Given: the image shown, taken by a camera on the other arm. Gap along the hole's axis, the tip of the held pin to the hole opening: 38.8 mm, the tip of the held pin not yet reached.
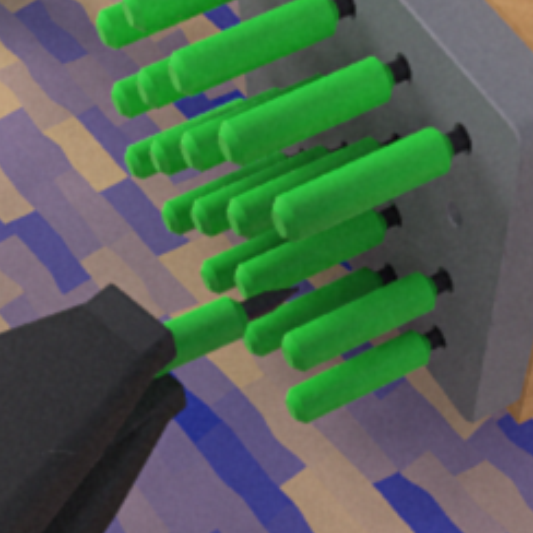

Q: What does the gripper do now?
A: It's lined up and straight, so push it straight in.

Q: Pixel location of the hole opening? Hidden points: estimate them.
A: x=453, y=214

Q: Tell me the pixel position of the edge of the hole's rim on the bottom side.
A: x=459, y=227

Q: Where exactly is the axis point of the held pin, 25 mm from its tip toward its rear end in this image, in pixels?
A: x=193, y=335

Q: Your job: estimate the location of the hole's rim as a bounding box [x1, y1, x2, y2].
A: [446, 201, 461, 227]

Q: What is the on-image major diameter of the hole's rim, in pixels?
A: 27 px

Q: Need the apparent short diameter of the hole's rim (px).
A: 11 px

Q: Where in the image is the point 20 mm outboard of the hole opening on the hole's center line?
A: x=374, y=252

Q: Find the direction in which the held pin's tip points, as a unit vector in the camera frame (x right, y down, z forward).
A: [0.89, -0.43, 0.17]

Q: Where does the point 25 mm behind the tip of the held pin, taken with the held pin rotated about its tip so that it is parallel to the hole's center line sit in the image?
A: x=194, y=337

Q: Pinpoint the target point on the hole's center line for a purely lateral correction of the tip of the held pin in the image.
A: x=298, y=287

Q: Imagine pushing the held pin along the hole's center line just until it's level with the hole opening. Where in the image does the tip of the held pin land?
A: x=453, y=214
